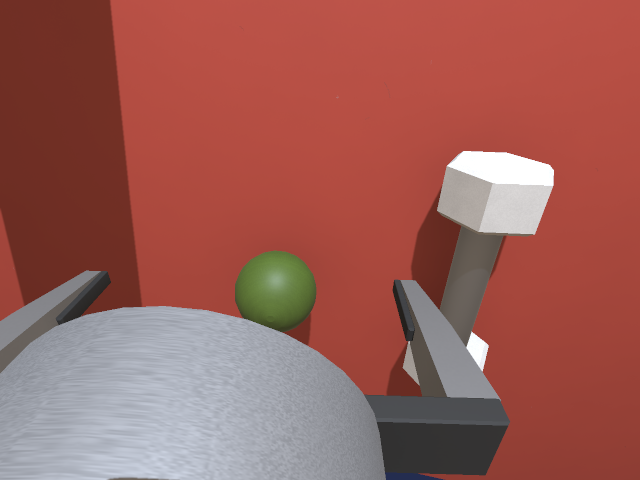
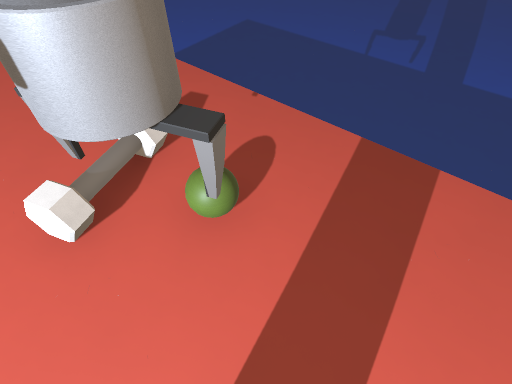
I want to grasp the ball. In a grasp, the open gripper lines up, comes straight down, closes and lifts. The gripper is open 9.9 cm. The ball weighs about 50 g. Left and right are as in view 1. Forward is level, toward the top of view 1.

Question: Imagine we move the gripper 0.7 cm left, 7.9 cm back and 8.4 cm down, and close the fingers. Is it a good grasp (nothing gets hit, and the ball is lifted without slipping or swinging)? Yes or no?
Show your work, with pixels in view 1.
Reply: Open fingertips: (201, 301) and (349, 305)
Their height above the table: 3.3 cm
Way in: clear.
The fingers overlap it by 2.1 cm from their tips.
Width at the pads: 5.1 cm
Once gripped, the pads press on it about 15° from head-on.
Weight: about 50 g
Center of mass: (276, 291), 0.6 cm horizontally from the middle of where it's gripped
The pads can hold that.
Answer: Yes

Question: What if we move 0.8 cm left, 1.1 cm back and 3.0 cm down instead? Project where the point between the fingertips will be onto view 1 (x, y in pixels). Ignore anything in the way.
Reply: (247, 260)

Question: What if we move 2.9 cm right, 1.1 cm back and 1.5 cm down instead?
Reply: (333, 282)
